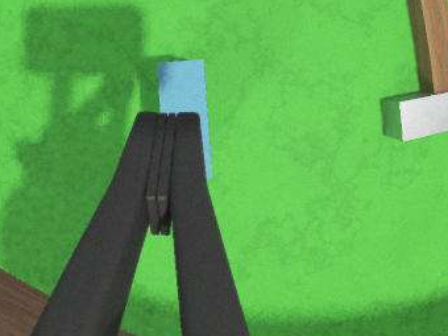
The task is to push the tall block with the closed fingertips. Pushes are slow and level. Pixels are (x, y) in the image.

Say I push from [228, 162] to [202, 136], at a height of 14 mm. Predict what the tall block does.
It slides, and turns clockwise by about 10° (seen from above).
